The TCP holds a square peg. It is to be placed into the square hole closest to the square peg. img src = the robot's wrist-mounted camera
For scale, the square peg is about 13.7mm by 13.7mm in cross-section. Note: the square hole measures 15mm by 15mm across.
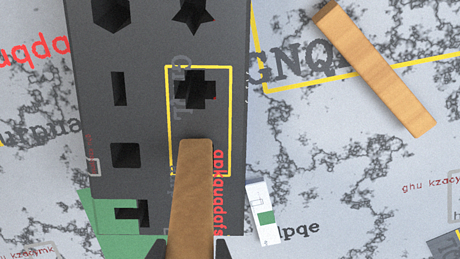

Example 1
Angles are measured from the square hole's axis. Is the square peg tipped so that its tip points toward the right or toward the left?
Its tip points toward the left.
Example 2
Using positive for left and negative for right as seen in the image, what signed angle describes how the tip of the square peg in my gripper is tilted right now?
2°
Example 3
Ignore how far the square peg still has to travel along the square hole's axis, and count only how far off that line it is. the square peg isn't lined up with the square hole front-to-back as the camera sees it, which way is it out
forward, toward the camera
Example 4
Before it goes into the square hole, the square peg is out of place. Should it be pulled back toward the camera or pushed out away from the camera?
Pushed out
